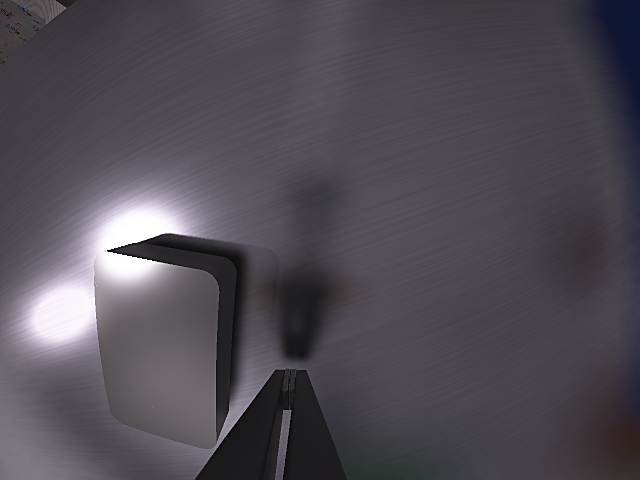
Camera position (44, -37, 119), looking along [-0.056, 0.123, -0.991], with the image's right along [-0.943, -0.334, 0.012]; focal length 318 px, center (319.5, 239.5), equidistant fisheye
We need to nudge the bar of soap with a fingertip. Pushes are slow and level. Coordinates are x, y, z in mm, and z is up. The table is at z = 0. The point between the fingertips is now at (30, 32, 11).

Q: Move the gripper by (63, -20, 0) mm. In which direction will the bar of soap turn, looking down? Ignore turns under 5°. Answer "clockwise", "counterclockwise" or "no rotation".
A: counterclockwise

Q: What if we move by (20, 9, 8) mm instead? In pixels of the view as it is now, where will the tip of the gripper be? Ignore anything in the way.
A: (233, 390)

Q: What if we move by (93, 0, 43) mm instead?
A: (22, 329)
